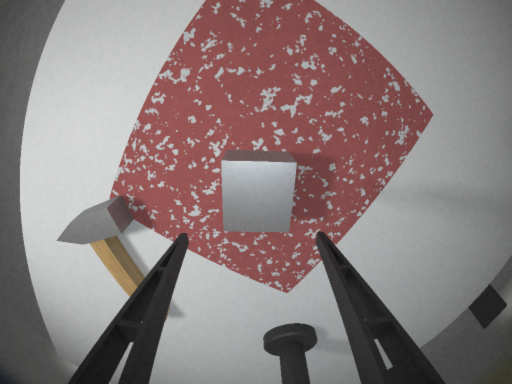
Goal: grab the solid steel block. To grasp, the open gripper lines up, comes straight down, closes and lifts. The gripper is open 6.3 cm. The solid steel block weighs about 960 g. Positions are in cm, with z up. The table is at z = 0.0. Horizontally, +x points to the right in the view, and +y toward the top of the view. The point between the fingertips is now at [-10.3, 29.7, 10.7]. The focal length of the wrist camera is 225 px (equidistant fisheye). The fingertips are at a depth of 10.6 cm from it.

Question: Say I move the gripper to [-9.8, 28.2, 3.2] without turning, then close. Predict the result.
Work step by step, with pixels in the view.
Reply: Open fingertips: [219, 199] and [297, 198]
Their height above the table: 3.2 cm
Way in: clear.
The fingers overlap it by 0.3 cm from their tips.
Width at the pads: 5.6 cm
Once gripped, the pads press on it head-on.
Weight: about 960 g
Center of mass: [257, 190], 0.2 cm horizontally from the middle of where it's gripped
The pads can hold that.
Answer: It's held firmly, and lifts cleanly.
